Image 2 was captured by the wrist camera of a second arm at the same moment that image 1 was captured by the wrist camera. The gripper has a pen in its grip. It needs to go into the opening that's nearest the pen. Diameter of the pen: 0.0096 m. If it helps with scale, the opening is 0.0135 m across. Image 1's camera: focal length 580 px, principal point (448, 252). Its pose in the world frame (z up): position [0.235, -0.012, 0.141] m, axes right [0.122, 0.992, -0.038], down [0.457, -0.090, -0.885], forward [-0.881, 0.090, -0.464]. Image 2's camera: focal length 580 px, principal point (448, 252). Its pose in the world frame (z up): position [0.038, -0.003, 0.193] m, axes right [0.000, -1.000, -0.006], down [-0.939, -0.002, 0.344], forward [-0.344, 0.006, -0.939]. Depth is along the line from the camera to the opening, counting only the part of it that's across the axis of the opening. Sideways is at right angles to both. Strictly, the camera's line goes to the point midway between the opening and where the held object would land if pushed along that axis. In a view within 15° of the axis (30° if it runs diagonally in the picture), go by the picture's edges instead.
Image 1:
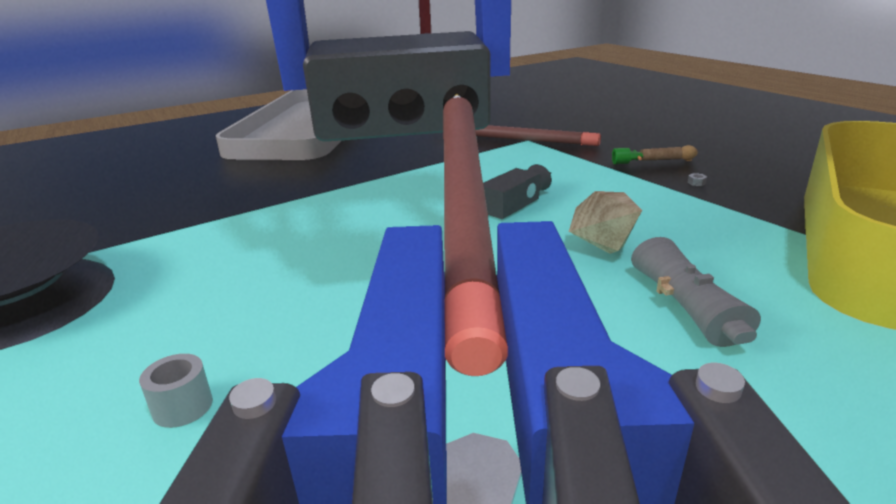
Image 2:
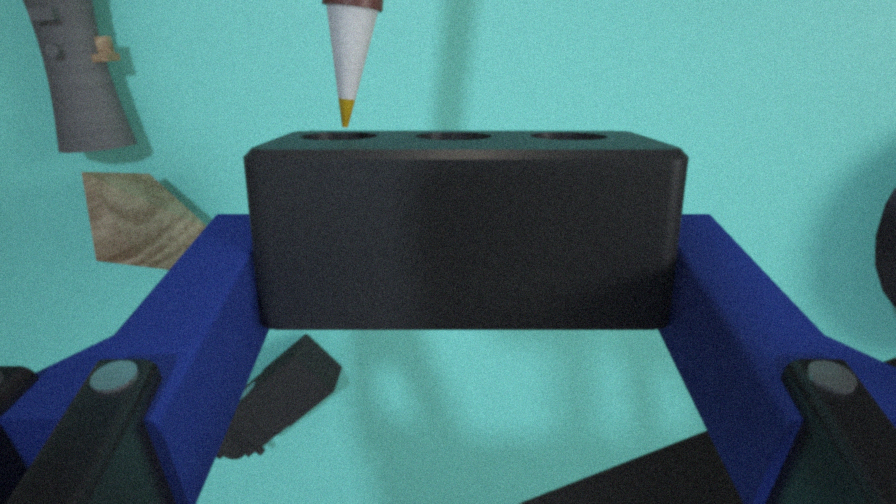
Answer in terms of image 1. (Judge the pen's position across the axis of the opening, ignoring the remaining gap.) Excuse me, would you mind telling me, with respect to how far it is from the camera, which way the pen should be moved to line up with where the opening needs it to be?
Farther from the camera
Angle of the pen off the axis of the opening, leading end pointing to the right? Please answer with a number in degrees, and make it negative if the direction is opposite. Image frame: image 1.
5.9
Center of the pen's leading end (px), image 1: (456, 95)
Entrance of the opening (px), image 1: (460, 103)
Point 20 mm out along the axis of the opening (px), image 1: (469, 119)
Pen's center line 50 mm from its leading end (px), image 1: (460, 143)
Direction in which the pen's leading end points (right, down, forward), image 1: [-0.01, -0.51, 0.86]
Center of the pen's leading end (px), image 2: (345, 127)
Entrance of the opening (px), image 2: (339, 136)
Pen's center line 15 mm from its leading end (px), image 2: (350, 33)
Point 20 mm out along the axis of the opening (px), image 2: (332, 13)
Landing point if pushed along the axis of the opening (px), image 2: (345, 137)
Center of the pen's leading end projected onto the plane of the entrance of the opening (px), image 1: (456, 94)
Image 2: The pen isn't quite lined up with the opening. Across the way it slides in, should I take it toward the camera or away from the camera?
away
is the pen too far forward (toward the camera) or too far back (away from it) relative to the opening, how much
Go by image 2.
too far forward, 3.5 mm
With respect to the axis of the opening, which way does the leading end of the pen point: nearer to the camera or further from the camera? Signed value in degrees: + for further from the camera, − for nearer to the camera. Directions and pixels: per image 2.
1.4
